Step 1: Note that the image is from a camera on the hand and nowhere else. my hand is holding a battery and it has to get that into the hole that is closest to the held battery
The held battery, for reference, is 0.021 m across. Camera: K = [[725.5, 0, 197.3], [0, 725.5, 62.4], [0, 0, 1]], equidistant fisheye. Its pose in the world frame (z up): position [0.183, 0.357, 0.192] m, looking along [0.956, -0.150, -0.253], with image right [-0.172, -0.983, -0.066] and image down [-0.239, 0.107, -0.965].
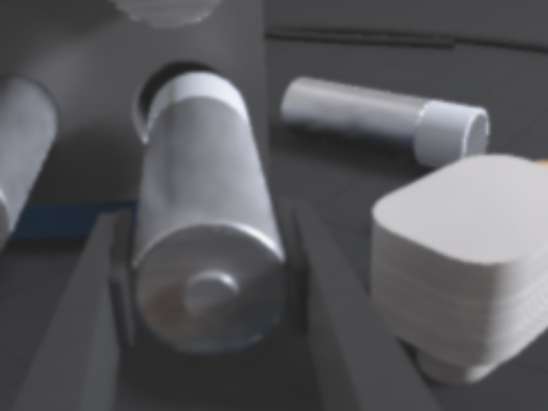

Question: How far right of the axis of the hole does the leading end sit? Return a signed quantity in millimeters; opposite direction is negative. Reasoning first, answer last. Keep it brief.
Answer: Leading end at [197, 118], hole at [184, 111]
Gap along the axis ≈ 7.0 mm
Pushed straight in, it lands at [197, 108]
Its miss has a component of 12.8 px right
Scale that way ≈ 4.39 px/mm
Offset = 12.8 / 4.39 = 2.9 mm
Answer: +2.9
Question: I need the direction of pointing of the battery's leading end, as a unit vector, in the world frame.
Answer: [0.99, -0.15, 0.00]
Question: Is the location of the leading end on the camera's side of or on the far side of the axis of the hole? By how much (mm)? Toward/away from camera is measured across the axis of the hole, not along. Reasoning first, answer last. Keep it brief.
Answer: Leading end at [197, 118], hole at [184, 111]
Gap along the axis ≈ 7.0 mm
Pushed straight in, it lands at [197, 108]
Its miss has a component of 1.9 px towards the camera
Scale that way ≈ 4.16 px/mm
Offset = 1.9 / 4.16 = 0.5 mm
Answer: camera's side, 0.5 mm
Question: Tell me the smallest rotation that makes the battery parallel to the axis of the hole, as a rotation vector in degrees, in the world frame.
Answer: [0, 0, 0]
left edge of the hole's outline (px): [137, 113]
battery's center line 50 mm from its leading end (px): [205, 223]
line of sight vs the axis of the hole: 18°
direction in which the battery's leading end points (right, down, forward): [-0.02, -0.25, 0.97]
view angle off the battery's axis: 19°
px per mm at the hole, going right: 4.4
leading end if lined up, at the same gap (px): [184, 121]
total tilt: 0°
